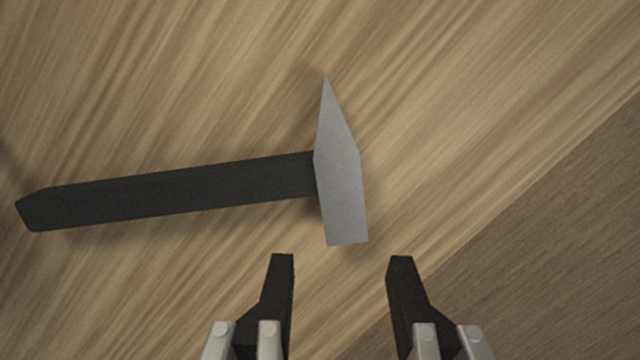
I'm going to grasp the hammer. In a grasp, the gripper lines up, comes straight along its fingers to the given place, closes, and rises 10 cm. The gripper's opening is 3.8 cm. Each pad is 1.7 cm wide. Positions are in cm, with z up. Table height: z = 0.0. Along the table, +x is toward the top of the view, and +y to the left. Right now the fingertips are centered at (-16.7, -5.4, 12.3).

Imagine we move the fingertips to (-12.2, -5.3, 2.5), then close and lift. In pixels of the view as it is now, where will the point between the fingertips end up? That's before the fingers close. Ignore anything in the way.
(331, 115)

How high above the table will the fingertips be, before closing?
2.5 cm

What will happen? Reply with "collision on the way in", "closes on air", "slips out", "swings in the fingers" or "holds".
swings in the fingers

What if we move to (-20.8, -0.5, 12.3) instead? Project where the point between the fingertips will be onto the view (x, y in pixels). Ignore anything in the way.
(231, 341)

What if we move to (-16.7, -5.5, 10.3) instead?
(339, 240)
